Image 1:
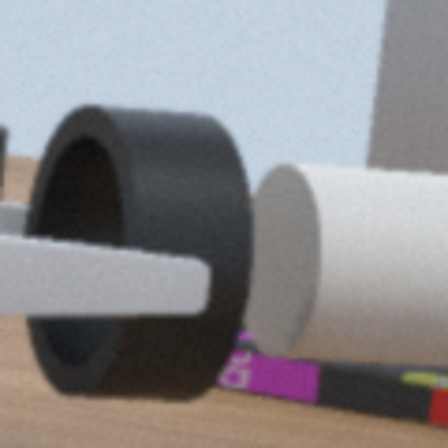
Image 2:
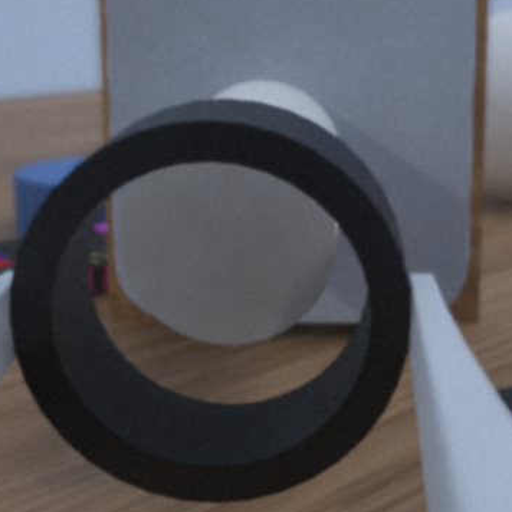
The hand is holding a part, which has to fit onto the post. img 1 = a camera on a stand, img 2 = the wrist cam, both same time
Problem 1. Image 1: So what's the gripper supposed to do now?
It's lined up and straight, so slide it straight on.
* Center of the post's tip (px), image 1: [279, 259]
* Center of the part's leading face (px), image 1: [194, 258]
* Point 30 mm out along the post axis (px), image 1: [30, 243]
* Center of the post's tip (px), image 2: [228, 241]
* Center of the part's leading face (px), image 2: [229, 273]
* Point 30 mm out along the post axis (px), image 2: [188, 335]
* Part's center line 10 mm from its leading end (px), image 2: [217, 304]
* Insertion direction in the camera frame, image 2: [-0.04, -0.22, 0.97]
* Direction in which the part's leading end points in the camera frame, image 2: [-0.04, -0.22, 0.97]
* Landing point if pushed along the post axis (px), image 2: [240, 244]
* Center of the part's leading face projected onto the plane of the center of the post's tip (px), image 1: [283, 264]
